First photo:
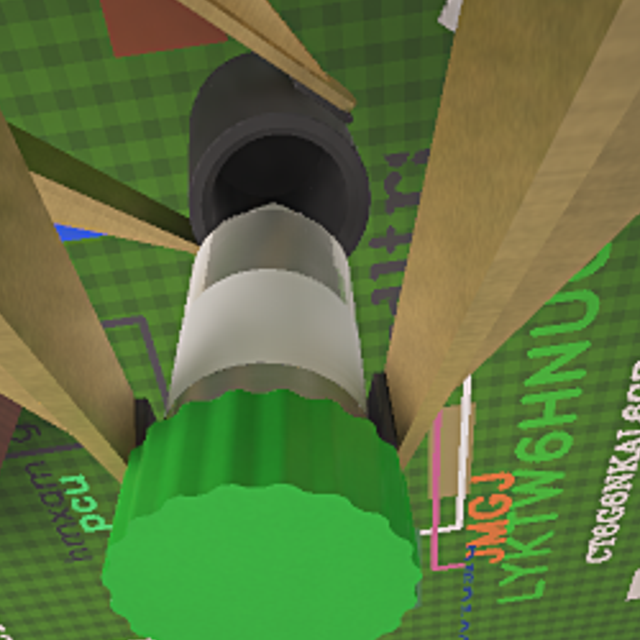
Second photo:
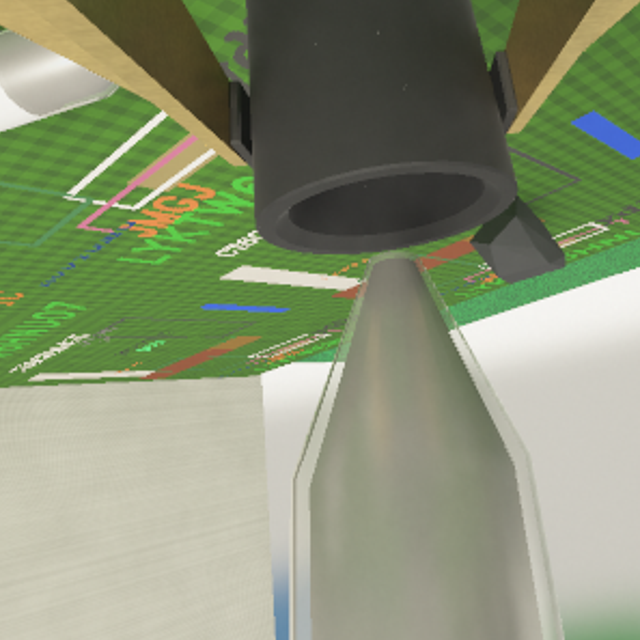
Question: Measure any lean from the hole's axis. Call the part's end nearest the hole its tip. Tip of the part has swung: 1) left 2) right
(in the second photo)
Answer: 2
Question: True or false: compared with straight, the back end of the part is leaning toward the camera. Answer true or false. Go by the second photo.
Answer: true
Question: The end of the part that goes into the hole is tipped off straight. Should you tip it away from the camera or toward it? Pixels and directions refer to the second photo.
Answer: toward
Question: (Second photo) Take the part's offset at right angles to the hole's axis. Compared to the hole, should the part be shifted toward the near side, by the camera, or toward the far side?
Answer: Toward the far side, 2 mm.
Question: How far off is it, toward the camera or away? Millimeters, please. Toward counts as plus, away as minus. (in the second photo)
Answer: +2 mm
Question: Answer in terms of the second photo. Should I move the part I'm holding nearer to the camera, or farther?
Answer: I should move it farther.
